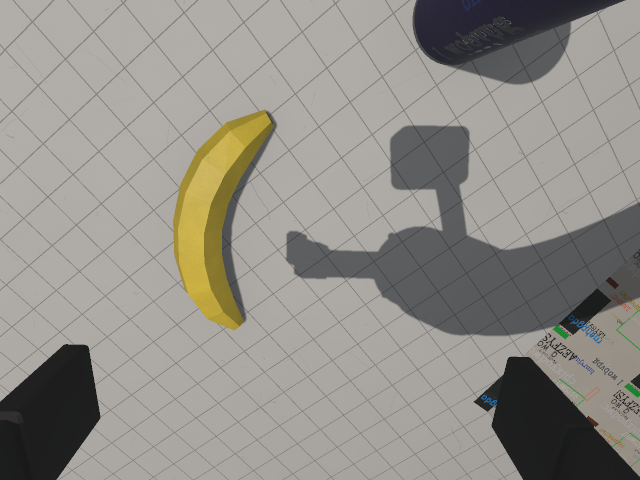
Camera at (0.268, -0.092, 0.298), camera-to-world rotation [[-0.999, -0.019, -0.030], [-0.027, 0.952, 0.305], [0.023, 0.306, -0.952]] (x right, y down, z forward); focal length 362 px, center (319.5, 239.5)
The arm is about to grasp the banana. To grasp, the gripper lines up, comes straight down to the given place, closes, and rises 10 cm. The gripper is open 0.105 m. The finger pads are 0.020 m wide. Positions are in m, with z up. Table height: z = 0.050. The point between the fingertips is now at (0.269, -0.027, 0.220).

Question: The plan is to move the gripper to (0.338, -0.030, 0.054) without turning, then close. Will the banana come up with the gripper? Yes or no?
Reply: Yes

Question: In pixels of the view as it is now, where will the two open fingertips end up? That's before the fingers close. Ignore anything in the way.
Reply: (129, 211) and (284, 218)

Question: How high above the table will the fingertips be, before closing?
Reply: 0.004 m
